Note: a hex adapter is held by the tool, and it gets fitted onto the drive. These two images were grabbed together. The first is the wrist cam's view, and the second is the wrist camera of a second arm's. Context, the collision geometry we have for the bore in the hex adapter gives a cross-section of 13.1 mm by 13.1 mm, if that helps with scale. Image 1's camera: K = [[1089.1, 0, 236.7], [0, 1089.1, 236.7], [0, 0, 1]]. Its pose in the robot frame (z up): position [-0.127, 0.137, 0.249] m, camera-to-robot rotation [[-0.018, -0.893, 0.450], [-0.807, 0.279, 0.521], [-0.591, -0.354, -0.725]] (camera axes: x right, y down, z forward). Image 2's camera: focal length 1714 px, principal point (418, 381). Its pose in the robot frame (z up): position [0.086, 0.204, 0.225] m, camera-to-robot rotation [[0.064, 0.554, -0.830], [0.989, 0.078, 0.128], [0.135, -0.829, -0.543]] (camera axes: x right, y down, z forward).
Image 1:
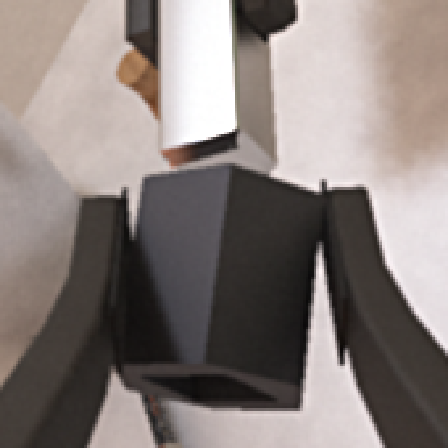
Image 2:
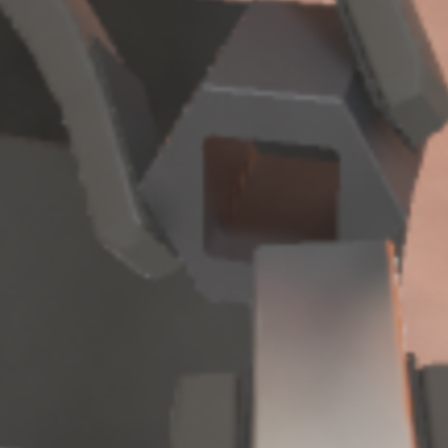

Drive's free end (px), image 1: (219, 171)
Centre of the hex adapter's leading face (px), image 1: (235, 203)
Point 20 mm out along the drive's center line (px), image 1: (224, 305)
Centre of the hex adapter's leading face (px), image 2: (270, 204)
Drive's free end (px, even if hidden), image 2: (325, 293)
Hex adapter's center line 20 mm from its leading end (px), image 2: (306, 121)
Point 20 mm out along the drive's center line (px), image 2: (321, 199)
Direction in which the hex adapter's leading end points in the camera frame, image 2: [-0.12, 0.52, -0.84]
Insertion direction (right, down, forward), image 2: [0.07, 0.53, -0.85]
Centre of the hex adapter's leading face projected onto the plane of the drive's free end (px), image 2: (269, 245)
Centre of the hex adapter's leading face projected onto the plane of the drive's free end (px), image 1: (233, 146)
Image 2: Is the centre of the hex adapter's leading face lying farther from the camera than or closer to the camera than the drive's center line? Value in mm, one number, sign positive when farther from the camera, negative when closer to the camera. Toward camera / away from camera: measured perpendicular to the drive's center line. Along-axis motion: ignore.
-5.1
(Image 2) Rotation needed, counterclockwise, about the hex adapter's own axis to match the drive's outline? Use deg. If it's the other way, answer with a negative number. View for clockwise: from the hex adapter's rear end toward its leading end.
-3.9
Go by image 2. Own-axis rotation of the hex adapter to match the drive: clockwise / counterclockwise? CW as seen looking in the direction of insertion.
Clockwise
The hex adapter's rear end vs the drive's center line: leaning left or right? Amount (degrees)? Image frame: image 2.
Right, 10.6 degrees
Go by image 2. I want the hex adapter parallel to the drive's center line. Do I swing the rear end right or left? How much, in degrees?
Left, 10.6 degrees
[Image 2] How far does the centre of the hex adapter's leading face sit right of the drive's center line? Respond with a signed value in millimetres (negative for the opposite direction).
-5.0
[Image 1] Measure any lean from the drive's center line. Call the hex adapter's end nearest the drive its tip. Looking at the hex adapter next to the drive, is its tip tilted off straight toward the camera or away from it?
Its tip is tilted off toward the camera.
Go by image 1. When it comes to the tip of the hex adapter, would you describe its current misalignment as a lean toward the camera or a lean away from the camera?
Toward
